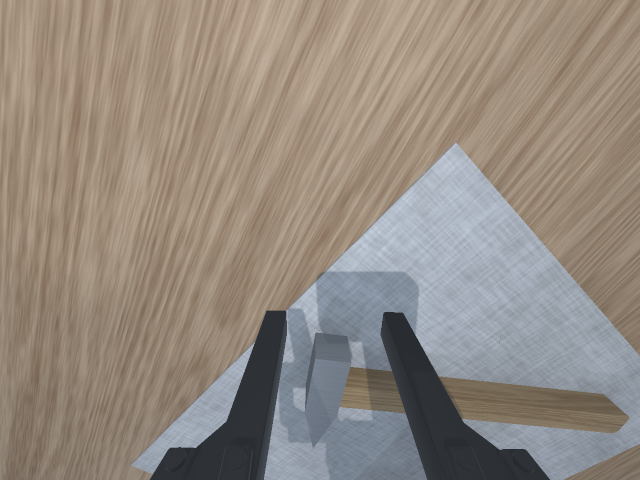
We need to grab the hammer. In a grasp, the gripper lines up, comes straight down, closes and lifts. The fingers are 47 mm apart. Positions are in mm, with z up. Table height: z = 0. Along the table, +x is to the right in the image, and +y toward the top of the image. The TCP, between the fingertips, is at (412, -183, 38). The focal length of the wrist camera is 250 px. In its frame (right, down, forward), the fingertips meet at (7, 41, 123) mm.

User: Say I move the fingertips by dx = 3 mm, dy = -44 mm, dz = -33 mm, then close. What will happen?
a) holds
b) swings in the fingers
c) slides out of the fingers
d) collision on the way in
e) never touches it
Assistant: a

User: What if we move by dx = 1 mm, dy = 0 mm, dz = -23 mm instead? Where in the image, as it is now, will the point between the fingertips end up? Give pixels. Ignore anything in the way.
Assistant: (334, 296)

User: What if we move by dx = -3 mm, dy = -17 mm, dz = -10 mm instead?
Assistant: (327, 336)

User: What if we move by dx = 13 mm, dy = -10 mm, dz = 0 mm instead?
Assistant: (358, 339)

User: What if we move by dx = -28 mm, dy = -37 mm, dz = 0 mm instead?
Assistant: (281, 378)
